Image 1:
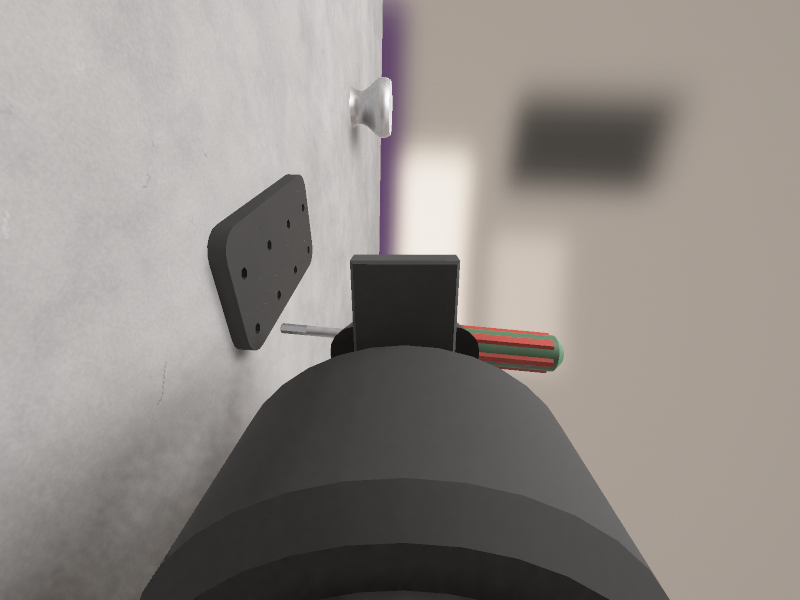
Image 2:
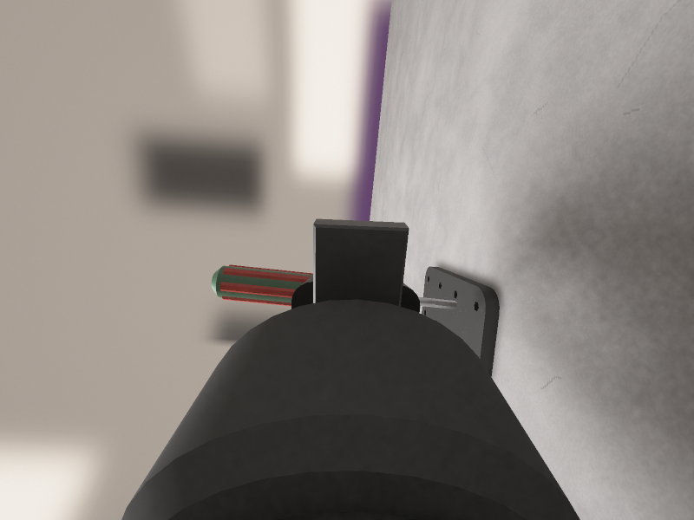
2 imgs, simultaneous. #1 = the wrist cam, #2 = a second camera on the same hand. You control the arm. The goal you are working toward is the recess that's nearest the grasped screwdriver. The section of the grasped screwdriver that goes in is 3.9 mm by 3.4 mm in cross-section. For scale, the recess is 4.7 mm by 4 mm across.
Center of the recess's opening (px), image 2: [476, 306]
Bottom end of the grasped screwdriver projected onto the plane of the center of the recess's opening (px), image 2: [475, 306]
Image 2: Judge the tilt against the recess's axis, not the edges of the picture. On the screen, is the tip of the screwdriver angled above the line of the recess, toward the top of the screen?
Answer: No
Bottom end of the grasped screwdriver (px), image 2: [455, 305]
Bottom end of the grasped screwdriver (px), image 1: [281, 328]
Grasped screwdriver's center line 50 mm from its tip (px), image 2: [345, 294]
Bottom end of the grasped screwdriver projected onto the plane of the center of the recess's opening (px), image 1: [258, 326]
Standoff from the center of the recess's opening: 9 mm
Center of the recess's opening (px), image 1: [257, 328]
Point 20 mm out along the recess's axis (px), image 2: [432, 303]
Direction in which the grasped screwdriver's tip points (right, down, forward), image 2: [0.99, 0.11, 0.06]
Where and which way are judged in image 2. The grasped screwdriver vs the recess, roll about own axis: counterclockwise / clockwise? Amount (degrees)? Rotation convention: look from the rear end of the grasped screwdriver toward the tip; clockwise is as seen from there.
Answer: Hard to tell from this view: somewhere between 20 degrees clockwise and 9 degrees counterclockwise. I'd look again from closer, or from another side.
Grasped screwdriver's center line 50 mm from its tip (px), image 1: [410, 340]
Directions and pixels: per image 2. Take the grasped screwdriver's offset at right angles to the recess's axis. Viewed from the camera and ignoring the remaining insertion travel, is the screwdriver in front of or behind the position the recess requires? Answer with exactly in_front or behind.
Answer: behind
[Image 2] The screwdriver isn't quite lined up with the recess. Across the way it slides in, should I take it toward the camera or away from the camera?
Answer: toward
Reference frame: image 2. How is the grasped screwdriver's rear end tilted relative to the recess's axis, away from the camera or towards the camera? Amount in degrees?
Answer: Towards, 2 degrees
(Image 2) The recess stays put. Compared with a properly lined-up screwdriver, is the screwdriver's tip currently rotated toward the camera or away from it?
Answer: The tip is rotated 2° away from the camera.
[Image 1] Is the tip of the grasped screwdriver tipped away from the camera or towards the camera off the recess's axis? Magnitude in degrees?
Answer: Towards, 1 degree
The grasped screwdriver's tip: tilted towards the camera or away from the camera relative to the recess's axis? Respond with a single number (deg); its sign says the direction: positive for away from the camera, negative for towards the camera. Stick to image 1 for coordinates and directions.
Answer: -1
